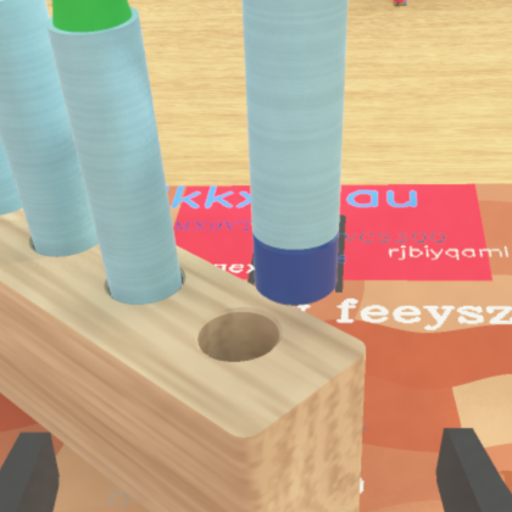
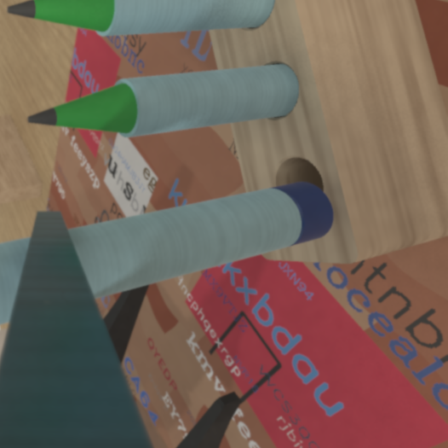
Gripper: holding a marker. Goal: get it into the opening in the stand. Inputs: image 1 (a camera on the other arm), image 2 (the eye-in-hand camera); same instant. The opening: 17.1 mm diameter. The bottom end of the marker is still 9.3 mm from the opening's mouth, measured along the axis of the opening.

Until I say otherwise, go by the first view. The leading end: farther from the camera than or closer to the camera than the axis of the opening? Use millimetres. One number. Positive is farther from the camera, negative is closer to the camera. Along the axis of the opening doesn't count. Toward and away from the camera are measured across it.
2.0

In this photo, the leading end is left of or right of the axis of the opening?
right

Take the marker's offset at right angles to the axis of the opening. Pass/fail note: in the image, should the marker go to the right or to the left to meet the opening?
To the left

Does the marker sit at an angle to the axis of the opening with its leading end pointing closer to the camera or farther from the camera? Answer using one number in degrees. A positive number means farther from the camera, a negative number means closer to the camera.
-1
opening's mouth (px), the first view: (238, 333)
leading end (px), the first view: (295, 285)
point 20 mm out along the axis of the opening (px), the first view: (229, 247)
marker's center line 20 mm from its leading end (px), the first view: (295, 189)
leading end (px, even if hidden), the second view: (307, 210)
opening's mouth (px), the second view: (296, 184)
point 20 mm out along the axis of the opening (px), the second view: (245, 195)
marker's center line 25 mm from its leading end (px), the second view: (238, 226)
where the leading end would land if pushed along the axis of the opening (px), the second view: (332, 204)
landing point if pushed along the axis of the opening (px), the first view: (297, 323)

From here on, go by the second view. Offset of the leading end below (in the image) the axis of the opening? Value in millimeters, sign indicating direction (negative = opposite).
7.8
